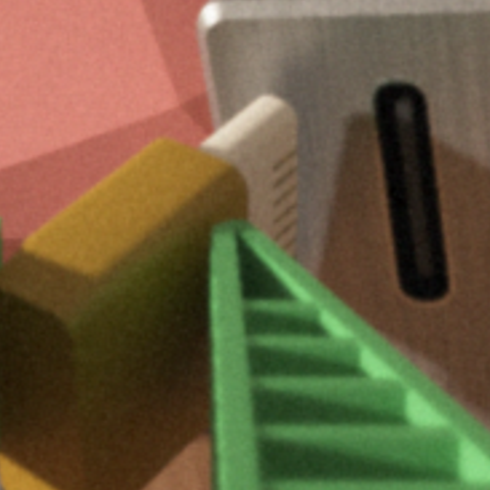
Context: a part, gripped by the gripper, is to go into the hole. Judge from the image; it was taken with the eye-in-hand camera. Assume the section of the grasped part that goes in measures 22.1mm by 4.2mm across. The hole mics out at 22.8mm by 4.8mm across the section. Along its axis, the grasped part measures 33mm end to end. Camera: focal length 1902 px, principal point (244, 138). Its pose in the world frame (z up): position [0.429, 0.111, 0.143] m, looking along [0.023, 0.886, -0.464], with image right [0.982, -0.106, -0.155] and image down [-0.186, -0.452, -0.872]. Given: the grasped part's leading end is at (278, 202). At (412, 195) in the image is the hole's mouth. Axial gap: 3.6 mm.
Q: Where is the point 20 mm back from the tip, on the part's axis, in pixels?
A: (141, 321)
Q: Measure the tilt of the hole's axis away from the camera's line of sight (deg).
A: 33.0°
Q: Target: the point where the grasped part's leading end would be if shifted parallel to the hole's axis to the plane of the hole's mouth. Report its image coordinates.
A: (288, 181)
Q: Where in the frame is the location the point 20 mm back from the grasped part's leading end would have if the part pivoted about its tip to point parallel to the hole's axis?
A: (218, 331)
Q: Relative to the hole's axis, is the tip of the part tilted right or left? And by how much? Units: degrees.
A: right, 18.3°
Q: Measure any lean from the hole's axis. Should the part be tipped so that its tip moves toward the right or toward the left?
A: Its tip should move toward the left.
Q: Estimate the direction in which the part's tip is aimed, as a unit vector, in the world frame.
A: [0.66, 0.75, 0.00]
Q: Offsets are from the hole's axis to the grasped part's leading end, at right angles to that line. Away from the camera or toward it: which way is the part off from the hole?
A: away
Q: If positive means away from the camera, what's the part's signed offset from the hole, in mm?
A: +3.7 mm
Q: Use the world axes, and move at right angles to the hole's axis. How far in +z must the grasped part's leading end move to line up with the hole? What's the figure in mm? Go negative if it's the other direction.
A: -1.4
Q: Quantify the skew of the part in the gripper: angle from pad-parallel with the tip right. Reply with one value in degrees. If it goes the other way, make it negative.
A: 36.0
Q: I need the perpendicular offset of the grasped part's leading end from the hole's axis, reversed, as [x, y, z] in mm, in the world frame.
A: [10.5, -4.1, -1.4]
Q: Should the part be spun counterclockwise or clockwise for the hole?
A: Counterclockwise
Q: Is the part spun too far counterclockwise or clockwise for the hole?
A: Clockwise
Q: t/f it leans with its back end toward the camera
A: false
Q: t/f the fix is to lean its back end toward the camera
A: true
